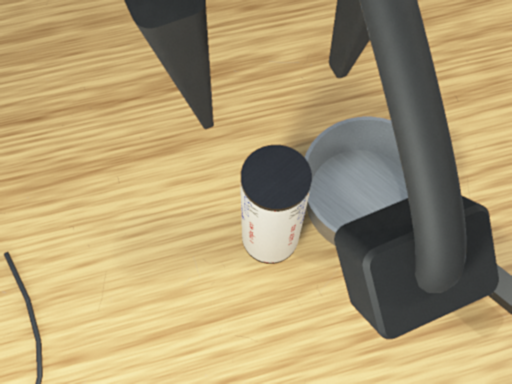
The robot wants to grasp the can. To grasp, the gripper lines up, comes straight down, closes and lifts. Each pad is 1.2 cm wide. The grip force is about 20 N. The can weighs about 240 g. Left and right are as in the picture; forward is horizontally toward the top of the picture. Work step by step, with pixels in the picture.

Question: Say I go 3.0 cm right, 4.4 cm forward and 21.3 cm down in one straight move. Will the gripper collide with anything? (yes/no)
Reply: Path of the gripper's tip: (272, 94) to (297, 186)
Height above the table: 26.3 cm to 5.0 cm
After 13.3 cm, a finger hits the can at (249, 183).
Answer: yes
